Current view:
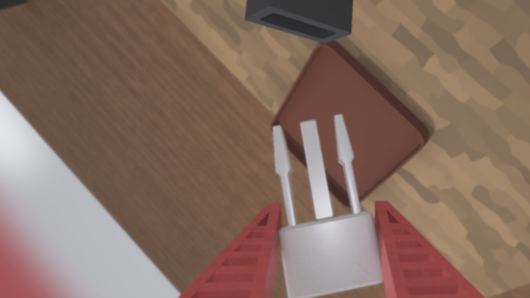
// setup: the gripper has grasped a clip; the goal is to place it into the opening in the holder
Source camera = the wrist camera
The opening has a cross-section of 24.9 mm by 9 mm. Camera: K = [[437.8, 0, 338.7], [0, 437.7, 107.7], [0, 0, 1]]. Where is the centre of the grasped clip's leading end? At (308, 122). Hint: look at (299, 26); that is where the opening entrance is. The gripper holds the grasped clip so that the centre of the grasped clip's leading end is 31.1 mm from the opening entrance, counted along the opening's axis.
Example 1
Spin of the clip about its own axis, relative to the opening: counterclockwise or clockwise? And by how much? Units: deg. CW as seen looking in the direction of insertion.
38° counterclockwise
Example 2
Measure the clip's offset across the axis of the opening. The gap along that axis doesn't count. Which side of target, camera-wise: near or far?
Near.
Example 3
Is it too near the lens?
Yes
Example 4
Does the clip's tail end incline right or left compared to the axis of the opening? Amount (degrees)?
13° right
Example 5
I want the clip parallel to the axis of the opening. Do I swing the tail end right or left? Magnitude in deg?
13° left
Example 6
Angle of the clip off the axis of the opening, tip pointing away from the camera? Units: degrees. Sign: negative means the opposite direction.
5
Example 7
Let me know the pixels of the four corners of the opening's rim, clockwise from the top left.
(258, 19), (273, 12), (338, 33), (322, 39)
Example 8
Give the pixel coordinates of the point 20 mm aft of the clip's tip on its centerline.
(319, 187)
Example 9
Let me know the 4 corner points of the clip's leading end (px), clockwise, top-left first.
(272, 126), (342, 114), (341, 119), (275, 131)
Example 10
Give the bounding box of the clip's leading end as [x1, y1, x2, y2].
[272, 114, 342, 131]
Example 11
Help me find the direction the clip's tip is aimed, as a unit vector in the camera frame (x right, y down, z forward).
[-0.19, -0.96, 0.22]
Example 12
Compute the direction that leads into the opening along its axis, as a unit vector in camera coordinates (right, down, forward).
[0.05, -0.98, 0.17]
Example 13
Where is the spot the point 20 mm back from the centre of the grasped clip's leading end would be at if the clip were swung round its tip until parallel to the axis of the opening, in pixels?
(303, 188)
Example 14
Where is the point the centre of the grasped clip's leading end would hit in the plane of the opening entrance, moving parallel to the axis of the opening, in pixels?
(314, 26)
